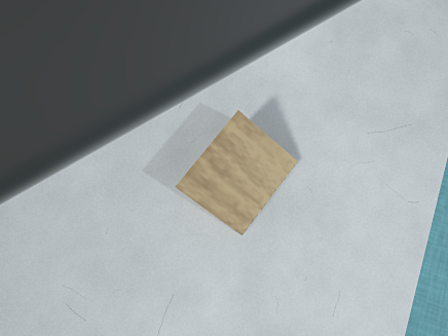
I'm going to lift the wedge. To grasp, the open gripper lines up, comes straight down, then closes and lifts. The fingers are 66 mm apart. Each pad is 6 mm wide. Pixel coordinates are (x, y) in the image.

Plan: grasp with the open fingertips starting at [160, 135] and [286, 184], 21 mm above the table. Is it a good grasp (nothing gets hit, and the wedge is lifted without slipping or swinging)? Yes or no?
No
